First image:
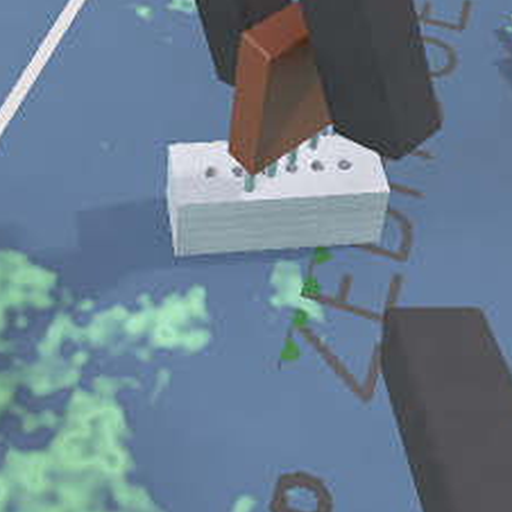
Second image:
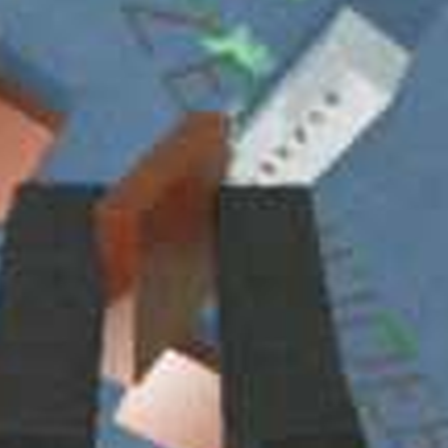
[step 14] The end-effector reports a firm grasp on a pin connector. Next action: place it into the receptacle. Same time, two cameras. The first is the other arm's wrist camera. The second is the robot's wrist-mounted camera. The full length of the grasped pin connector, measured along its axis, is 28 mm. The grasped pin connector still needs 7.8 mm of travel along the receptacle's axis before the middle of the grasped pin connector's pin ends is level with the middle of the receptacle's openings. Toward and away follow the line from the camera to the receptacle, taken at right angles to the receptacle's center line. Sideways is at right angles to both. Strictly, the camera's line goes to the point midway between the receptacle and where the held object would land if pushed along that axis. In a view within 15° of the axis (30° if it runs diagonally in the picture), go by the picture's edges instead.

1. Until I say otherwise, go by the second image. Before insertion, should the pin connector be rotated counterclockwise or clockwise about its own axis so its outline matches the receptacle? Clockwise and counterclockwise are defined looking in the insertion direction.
clockwise
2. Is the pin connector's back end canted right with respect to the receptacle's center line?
no
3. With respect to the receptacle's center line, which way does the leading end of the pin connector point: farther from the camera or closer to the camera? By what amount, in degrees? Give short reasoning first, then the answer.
If it were straight, the pin connector would be seen about 40° from end-on
It's seen about 39° from end-on
Its back end leans 40 - 39 = 1° closer to the camera, so its leading end points farther from the camera
Answer: 1° farther
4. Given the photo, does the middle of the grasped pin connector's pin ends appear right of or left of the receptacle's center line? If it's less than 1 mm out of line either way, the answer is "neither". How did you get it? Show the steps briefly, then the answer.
Leading end at (234, 167), receptacle at (291, 144)
Gap along the axis ≈ 7.8 mm
Pushed straight in, it lands at (256, 131)
Its miss has a component of 36.6 px left
Scale that way ≈ 8.36 px/mm
Offset = 36.6 / 8.36 = 4.4 mm
Answer: left
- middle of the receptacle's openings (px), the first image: (277, 167)
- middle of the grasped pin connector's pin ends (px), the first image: (302, 151)
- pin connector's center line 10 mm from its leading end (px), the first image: (311, 102)
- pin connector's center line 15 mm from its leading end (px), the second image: (175, 234)
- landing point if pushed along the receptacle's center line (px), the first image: (296, 192)
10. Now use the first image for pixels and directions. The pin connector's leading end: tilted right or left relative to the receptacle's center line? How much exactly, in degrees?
1° left
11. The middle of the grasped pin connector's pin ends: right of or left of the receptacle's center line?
right
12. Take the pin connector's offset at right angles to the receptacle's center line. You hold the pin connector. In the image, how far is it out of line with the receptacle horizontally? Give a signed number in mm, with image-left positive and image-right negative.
-2.8 mm
